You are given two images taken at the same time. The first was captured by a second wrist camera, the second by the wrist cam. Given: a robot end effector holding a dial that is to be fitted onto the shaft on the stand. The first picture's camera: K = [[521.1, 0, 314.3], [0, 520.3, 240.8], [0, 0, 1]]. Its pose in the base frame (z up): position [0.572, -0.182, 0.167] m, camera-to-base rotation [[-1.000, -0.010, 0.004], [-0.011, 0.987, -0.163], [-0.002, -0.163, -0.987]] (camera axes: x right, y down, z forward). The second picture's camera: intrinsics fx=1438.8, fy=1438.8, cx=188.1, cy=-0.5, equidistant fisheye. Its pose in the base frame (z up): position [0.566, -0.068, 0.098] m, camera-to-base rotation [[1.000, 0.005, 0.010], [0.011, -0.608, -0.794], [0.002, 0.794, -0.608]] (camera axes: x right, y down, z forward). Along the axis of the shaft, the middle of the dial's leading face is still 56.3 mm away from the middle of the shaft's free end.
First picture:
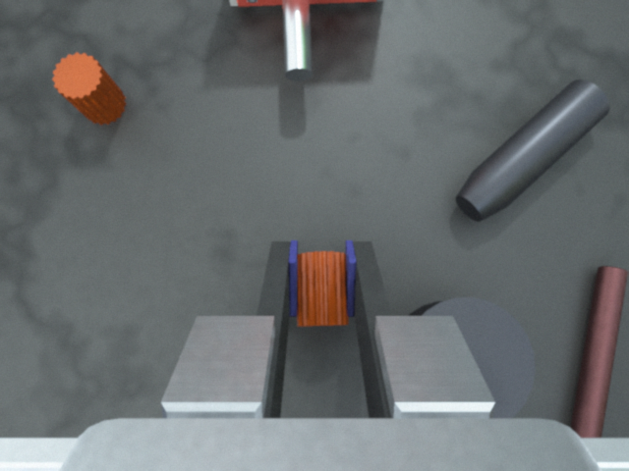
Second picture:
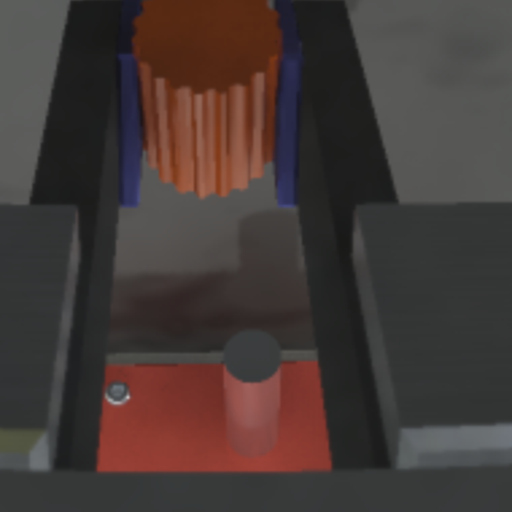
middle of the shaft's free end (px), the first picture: (298, 74)
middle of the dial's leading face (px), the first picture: (321, 255)
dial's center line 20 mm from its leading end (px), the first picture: (322, 323)
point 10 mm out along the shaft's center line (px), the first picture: (299, 105)
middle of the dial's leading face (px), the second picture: (209, 139)
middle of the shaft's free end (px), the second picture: (252, 356)
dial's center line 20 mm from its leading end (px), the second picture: (207, 34)
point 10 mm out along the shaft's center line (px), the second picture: (252, 327)
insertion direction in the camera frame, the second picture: [0.04, 0.61, 0.79]
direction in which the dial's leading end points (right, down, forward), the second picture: [0.02, 0.60, 0.80]
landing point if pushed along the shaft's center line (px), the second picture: (220, 344)
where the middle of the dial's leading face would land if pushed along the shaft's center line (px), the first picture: (313, 77)
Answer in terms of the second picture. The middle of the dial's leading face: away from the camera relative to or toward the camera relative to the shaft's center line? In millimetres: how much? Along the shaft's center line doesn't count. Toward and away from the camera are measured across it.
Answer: away, 2.0 mm
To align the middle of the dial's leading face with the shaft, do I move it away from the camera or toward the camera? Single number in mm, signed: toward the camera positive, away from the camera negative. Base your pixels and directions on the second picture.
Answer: +2.0
